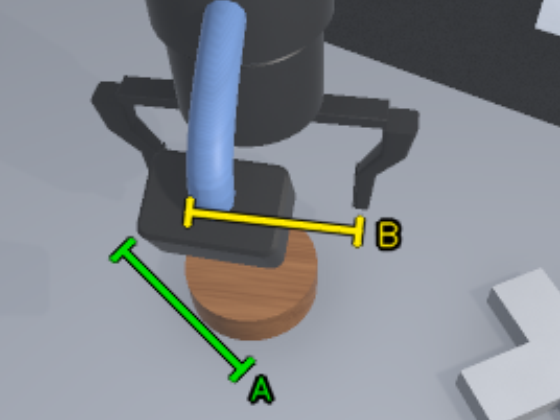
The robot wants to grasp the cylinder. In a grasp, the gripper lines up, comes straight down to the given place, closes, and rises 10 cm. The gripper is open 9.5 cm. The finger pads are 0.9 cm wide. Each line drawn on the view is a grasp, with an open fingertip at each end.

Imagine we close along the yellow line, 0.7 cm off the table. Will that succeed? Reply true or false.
false
